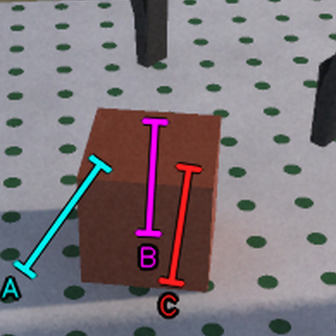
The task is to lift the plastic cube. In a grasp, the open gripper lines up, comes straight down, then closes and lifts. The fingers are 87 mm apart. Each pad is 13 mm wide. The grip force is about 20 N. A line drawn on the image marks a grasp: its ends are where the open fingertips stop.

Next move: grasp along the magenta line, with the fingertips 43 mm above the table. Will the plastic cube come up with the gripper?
Yes.
